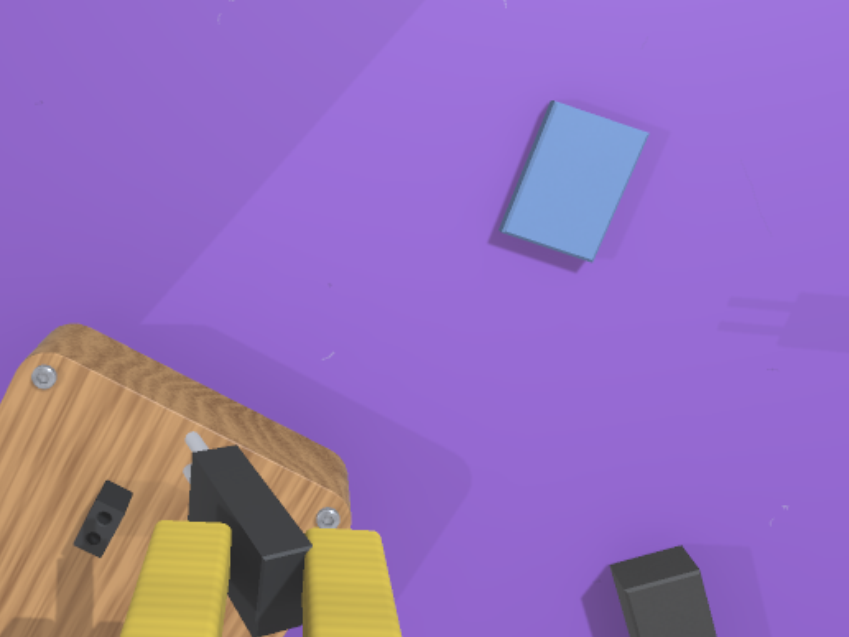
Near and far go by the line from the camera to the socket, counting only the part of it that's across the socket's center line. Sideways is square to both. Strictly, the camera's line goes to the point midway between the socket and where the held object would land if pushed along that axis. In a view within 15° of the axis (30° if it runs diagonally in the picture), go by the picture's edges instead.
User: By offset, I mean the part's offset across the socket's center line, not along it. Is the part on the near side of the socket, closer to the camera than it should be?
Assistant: Yes
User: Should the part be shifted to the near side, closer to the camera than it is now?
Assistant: No
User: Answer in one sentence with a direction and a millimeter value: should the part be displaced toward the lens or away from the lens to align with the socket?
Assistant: It should be displaced 43.3 mm away from the lens.
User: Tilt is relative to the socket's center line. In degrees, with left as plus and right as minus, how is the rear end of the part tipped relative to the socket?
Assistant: -29°
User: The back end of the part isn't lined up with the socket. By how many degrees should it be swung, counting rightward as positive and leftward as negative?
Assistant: -29°
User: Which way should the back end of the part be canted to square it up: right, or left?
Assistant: It should be canted left.
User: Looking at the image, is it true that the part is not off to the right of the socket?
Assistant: No
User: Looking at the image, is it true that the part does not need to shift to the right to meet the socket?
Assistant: Yes
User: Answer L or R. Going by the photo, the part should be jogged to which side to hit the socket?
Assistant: L
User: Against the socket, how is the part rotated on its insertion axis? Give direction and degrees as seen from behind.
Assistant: Anticlockwise 24°
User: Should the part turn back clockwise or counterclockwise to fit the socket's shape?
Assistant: clockwise
